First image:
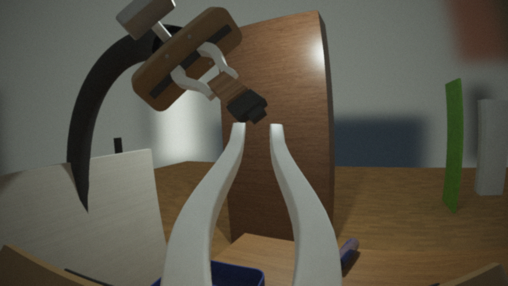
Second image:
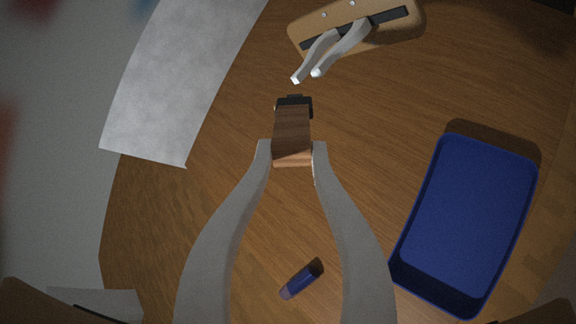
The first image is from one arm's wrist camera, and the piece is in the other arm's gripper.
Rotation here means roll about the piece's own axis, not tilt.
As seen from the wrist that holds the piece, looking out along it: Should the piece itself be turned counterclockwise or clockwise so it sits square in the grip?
clockwise

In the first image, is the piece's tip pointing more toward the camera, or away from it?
toward
